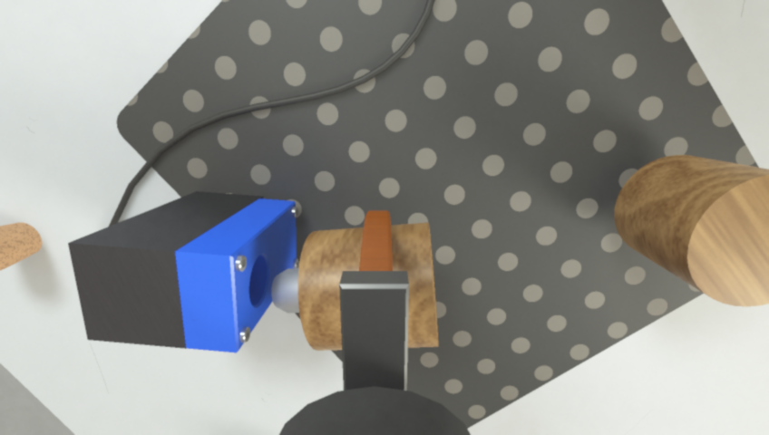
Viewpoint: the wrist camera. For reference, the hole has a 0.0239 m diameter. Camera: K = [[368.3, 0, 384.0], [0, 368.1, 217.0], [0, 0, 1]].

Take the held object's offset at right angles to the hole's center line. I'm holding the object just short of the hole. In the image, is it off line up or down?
down
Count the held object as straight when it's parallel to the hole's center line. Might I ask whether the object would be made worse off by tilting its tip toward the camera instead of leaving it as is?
No
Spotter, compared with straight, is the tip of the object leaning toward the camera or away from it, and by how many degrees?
Away from the camera, 7°
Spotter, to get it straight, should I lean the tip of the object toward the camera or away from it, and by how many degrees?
Toward the camera, 7°
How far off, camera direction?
9 mm too far from the camera.
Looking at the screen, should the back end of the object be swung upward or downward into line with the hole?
downward
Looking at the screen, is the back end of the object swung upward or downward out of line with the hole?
upward
